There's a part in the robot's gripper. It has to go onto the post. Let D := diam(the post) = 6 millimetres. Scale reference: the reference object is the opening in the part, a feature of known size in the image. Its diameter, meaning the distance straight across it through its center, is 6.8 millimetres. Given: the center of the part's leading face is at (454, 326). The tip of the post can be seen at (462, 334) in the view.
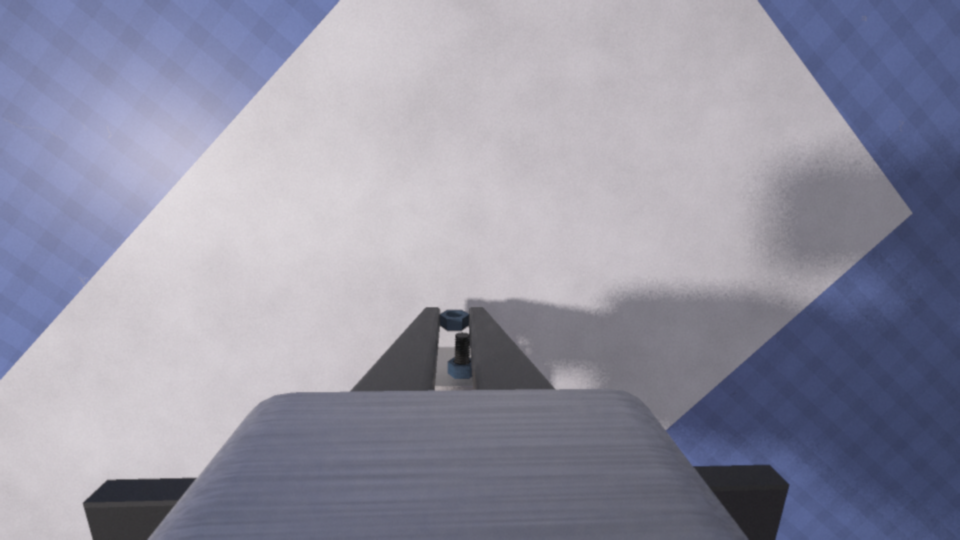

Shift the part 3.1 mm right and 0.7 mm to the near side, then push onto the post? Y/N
No. Swing the part's tail end 4 deg to the far side, pivoting on its leading end. Then make that move, and push it straight on.
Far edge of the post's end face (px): (462, 332)
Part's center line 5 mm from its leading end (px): (454, 314)
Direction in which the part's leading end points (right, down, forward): [-0.02, 0.96, 0.26]
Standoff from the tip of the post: 2.9 mm
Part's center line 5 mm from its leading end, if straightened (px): (454, 313)
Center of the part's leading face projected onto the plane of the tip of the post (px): (454, 333)
